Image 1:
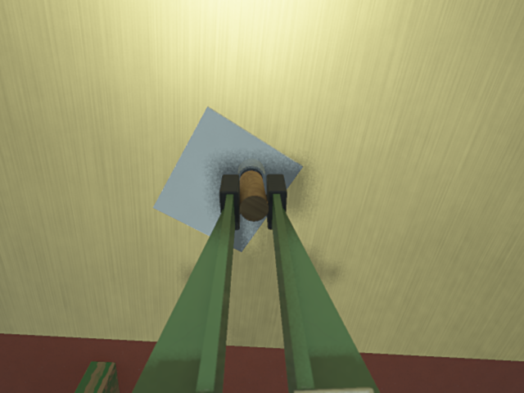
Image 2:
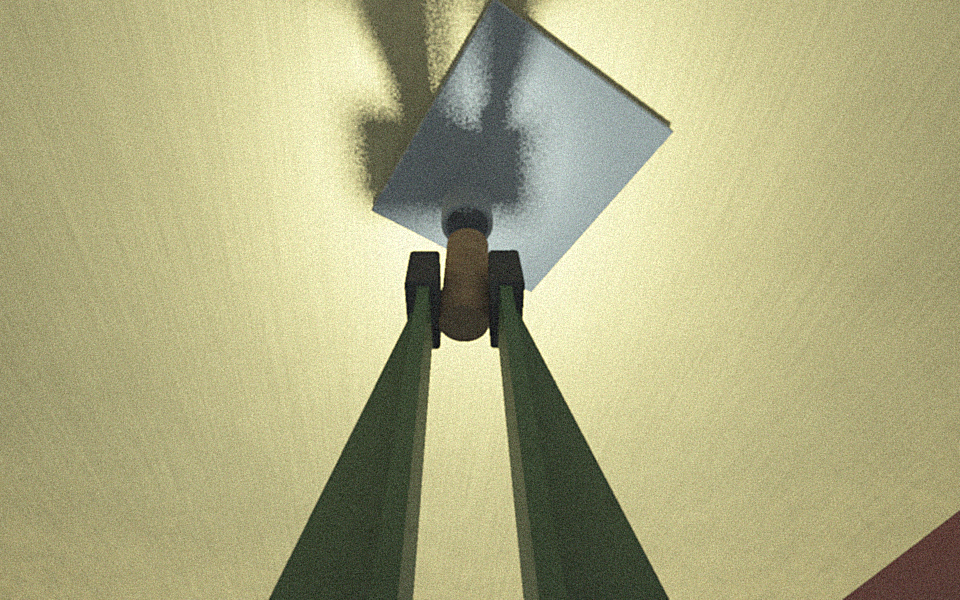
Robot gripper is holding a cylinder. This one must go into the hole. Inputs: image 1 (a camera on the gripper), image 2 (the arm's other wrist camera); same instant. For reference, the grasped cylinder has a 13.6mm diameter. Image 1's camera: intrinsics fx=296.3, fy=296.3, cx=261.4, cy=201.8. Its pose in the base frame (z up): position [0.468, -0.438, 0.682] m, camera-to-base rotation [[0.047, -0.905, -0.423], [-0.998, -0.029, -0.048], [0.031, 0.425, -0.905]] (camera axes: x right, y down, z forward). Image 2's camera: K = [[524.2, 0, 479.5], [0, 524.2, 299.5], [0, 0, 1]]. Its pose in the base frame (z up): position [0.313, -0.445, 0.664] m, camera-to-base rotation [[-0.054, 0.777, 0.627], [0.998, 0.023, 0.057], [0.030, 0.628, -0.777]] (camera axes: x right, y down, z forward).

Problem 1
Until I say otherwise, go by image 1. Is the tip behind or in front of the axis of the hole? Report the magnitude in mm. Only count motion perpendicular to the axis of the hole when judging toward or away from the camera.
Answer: 1.9 mm in front

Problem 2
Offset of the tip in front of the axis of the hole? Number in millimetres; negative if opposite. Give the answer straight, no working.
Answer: 1.9

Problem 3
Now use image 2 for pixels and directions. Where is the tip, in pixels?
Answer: (467, 246)

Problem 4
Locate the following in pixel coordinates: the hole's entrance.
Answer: (467, 225)

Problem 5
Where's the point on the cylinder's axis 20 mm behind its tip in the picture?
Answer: (465, 284)

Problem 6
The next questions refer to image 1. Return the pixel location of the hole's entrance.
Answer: (251, 179)

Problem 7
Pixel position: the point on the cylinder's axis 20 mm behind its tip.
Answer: (252, 195)

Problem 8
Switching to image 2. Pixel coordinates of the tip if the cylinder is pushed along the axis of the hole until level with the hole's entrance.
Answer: (467, 230)

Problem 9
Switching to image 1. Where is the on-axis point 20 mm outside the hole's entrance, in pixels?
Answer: (251, 191)

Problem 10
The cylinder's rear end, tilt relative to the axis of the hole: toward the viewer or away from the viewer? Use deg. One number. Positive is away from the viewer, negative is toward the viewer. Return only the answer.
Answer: -1

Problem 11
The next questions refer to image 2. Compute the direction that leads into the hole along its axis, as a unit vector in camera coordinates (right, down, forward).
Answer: [-0.03, -0.63, 0.78]

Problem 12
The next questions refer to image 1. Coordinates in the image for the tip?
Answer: (251, 181)

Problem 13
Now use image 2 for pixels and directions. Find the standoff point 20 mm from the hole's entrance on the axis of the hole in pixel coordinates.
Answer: (468, 259)

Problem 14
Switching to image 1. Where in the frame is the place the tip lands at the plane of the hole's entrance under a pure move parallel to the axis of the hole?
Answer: (251, 176)
